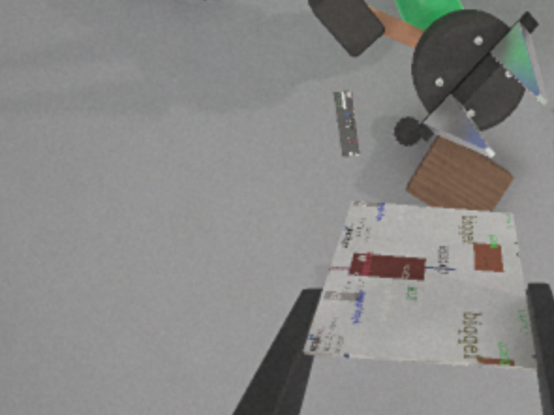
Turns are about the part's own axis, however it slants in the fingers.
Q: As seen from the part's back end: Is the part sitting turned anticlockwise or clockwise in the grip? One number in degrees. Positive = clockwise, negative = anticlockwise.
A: 7

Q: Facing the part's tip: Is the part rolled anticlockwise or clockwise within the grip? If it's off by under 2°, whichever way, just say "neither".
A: anticlockwise

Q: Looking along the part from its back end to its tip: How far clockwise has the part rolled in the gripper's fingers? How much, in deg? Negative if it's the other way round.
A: 7

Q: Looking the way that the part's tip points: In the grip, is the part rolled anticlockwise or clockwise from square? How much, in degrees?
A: clockwise, 7°
